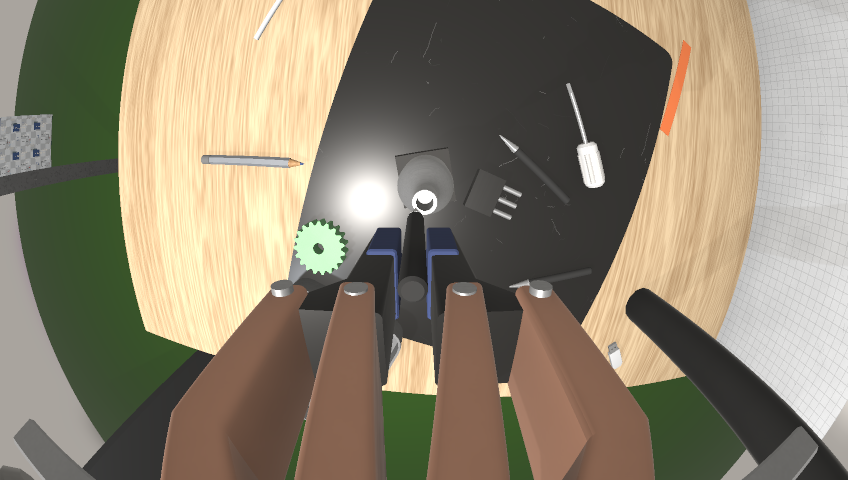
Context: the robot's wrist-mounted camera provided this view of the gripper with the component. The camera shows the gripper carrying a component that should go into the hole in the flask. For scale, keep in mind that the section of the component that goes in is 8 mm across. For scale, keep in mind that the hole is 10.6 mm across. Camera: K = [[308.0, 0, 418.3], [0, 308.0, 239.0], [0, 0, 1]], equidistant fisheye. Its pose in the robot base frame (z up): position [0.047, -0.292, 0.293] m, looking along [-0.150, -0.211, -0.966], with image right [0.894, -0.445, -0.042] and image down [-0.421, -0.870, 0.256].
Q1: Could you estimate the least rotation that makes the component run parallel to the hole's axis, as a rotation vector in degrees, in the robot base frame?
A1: [0, -2, 0]

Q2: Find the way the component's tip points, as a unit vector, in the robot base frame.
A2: [-0.01, 0.08, -1.00]

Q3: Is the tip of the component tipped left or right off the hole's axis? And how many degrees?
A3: left, 1.7 degrees

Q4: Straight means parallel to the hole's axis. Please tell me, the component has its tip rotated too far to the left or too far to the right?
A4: Too far to the left.

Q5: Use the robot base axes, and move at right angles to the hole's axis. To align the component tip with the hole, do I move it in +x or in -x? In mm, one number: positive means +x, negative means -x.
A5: 4.3

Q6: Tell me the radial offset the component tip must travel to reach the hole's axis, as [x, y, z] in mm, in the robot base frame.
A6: [4.3, -2.0, 0.0]
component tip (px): [415, 209]
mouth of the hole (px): [424, 202]
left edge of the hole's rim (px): [416, 202]
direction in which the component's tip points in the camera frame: [0.00, -0.32, 0.95]
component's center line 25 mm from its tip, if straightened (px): [413, 221]
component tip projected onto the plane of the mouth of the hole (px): [416, 202]
